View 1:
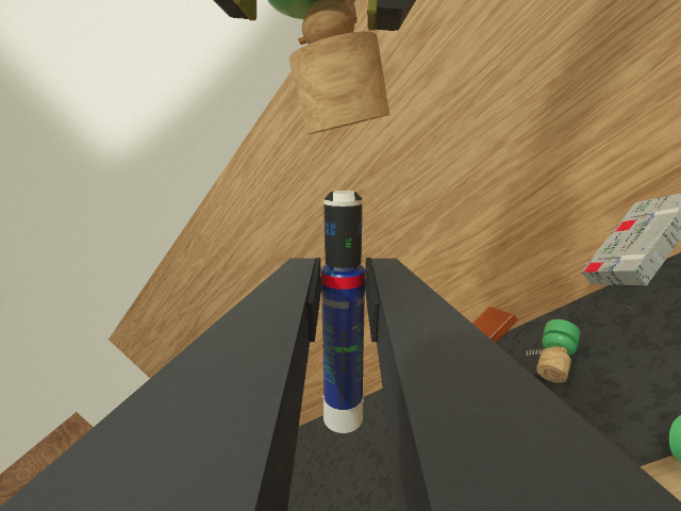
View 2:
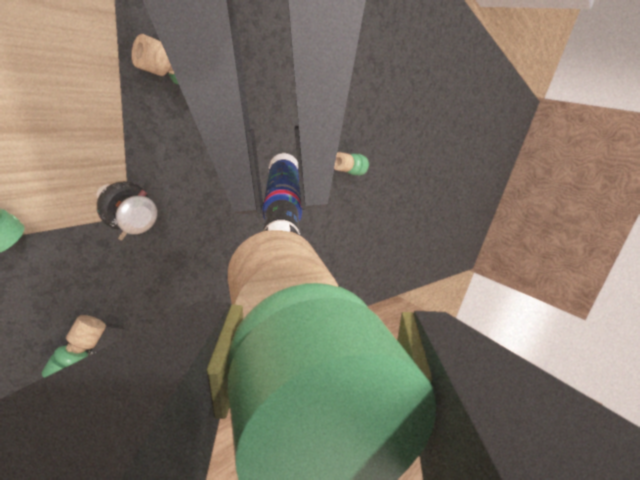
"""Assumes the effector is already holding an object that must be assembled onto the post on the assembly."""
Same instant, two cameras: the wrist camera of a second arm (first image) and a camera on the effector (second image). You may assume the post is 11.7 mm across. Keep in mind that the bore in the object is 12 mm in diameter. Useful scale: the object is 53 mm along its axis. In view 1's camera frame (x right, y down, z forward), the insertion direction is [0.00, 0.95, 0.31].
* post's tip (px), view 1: (343, 192)
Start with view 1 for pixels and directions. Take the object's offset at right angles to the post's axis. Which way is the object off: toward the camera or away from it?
Toward the camera, 0.7 mm.
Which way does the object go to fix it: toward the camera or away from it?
Away from the camera, 0.7 mm.
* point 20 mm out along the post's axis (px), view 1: (343, 120)
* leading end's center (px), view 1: (348, 125)
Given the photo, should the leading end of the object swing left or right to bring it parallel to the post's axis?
left
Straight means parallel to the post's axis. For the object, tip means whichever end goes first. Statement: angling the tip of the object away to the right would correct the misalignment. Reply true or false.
false
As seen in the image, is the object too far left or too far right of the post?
Too far right
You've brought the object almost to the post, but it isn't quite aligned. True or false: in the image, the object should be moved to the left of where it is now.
True
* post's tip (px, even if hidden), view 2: (280, 242)
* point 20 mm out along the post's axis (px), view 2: (279, 276)
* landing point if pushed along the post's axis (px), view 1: (347, 192)
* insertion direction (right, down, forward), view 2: [-0.07, -0.44, 0.90]
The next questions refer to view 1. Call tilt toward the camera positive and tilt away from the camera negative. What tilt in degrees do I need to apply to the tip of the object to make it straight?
+3°
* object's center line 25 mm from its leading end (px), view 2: (295, 325)
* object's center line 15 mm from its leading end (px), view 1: (336, 65)
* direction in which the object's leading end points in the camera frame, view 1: [0.22, 0.91, 0.35]
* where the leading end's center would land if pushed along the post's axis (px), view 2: (276, 240)
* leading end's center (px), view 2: (273, 271)
